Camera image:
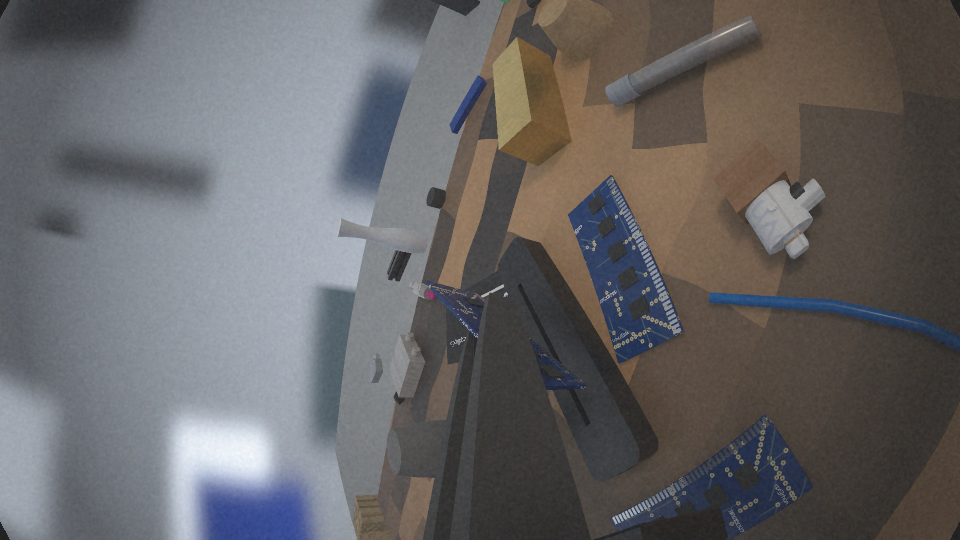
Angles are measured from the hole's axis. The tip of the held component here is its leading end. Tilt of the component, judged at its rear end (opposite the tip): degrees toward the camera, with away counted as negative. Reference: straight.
8°
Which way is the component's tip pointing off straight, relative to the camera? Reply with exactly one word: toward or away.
away
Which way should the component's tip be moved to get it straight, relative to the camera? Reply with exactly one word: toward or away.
toward
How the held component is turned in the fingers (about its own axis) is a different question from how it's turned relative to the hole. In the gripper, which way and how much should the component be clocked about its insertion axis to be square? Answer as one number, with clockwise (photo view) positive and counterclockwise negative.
21°
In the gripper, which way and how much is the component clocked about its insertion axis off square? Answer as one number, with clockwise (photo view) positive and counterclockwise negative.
-21°
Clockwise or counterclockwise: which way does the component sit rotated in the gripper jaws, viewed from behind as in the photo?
Counterclockwise
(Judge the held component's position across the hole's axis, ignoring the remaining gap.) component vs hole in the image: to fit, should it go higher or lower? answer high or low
low
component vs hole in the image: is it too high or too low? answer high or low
high
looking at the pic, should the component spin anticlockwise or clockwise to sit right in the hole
clockwise
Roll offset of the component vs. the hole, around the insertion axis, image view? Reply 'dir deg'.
ccw 22
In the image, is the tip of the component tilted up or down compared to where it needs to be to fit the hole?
down
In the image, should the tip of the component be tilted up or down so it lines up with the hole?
up
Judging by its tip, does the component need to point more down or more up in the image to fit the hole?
up
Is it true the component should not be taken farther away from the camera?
Yes
